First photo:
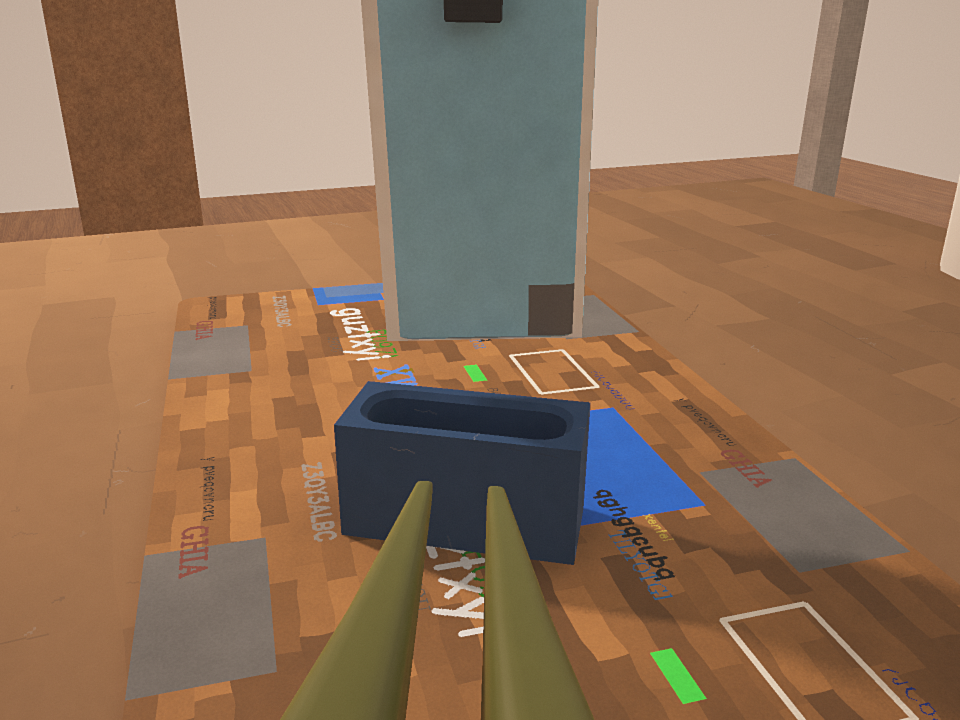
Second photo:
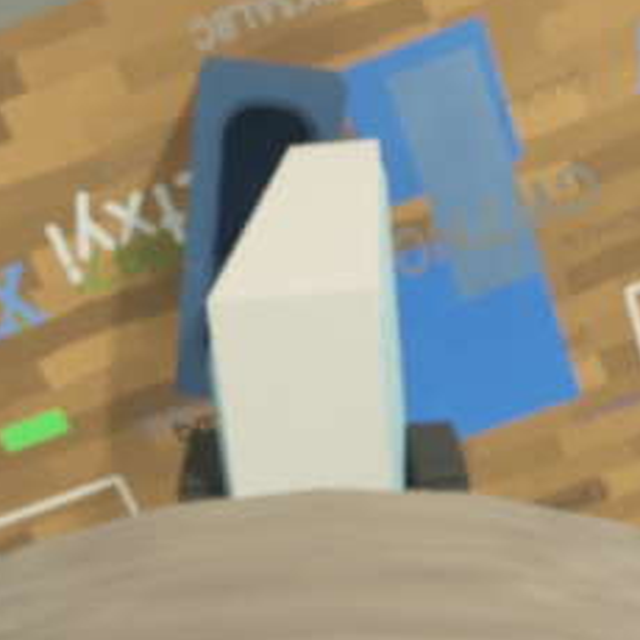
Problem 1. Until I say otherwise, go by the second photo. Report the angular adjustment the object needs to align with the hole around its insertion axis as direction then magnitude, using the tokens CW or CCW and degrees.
CW 12
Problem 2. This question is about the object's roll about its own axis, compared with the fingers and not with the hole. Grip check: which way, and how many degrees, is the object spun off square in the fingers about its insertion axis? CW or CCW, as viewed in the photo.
CCW 4°
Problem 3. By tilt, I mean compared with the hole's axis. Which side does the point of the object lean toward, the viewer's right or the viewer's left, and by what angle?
The viewer's right, 5°
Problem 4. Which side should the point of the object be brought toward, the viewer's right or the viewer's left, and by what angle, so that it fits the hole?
The viewer's left, 5°
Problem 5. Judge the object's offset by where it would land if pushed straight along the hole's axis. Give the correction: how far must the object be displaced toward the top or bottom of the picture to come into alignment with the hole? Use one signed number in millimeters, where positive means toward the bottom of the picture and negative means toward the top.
-4.3 mm
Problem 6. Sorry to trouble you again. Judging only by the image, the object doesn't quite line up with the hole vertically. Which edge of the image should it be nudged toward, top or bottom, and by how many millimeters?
Top, 4.3 mm
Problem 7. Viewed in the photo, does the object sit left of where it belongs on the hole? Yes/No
No
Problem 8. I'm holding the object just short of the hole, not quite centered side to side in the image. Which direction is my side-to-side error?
Rightward.
